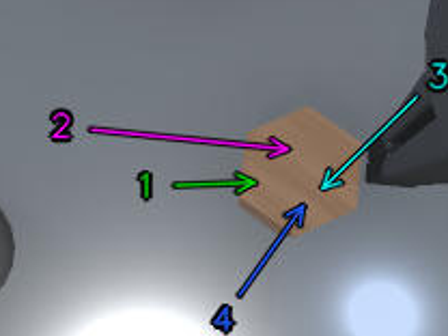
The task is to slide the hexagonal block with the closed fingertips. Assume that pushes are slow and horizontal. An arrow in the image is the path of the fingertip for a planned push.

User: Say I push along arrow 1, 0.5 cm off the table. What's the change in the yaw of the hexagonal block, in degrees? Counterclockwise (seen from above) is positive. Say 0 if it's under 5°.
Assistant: 0
